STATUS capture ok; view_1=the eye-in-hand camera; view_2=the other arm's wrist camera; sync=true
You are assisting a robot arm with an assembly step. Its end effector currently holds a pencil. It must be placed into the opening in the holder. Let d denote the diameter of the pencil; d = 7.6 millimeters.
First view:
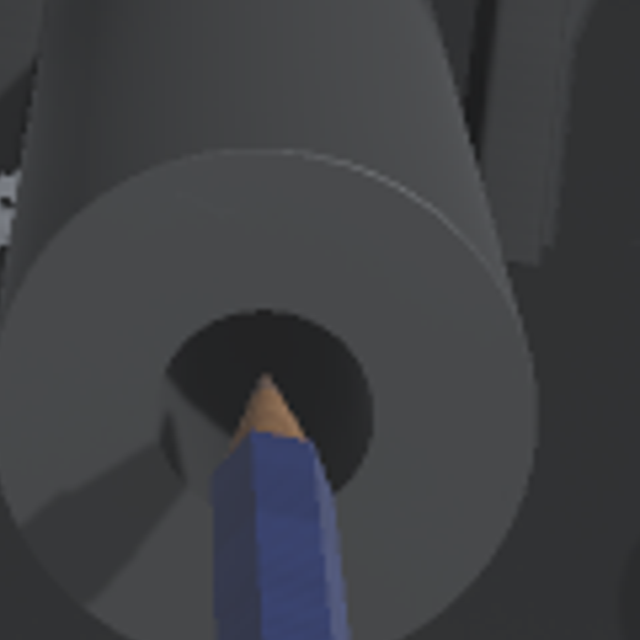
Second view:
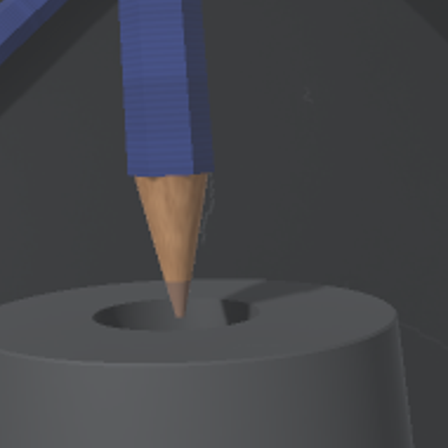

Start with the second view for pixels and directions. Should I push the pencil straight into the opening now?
Yes. It's lined up and straight, so slide it straight in.
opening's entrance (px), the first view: (264, 414)
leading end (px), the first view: (265, 381)
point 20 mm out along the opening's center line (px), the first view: (277, 612)
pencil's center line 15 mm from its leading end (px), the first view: (274, 521)
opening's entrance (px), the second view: (175, 313)
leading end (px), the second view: (180, 316)
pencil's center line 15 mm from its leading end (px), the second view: (168, 131)
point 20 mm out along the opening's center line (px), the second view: (160, 76)
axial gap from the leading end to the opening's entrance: 0.2 mm
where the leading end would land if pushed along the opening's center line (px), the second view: (180, 318)
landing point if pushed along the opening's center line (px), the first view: (265, 380)
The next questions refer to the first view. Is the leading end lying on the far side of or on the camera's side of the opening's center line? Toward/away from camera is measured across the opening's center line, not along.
camera's side
